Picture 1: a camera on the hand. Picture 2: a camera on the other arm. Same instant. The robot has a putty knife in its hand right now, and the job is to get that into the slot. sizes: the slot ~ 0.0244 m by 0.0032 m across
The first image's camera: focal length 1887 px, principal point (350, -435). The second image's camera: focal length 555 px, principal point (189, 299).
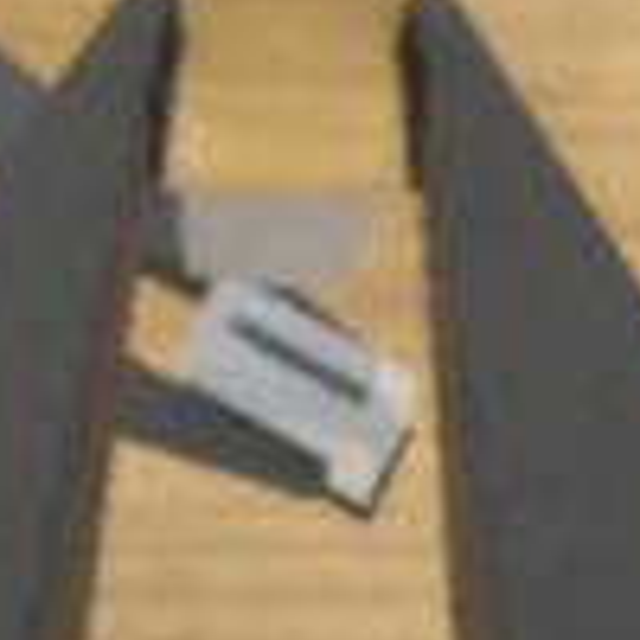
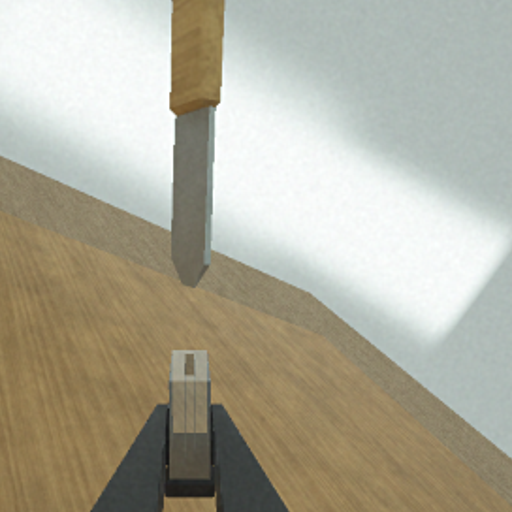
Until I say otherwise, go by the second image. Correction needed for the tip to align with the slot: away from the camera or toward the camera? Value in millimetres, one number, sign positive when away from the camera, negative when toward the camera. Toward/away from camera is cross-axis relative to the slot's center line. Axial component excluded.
6
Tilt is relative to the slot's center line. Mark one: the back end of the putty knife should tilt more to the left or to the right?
left
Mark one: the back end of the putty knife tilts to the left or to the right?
right
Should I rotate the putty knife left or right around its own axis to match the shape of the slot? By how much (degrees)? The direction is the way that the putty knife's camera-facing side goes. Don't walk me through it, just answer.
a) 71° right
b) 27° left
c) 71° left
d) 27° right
b
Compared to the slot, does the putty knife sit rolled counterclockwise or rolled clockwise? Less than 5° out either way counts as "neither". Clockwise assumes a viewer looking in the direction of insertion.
counterclockwise
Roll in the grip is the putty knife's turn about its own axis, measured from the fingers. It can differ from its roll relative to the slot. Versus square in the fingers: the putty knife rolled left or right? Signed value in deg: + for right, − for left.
0
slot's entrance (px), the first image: (298, 360)
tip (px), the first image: (267, 282)
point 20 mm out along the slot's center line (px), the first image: (301, 320)
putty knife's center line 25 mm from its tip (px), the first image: (272, 229)
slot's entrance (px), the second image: (189, 364)
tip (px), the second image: (188, 286)
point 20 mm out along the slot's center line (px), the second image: (189, 305)
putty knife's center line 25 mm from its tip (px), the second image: (191, 205)
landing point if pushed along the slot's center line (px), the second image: (188, 369)
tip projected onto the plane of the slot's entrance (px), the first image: (265, 339)
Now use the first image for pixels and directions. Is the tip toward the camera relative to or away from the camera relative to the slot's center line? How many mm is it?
away, 3 mm
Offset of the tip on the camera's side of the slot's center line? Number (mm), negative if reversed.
-3
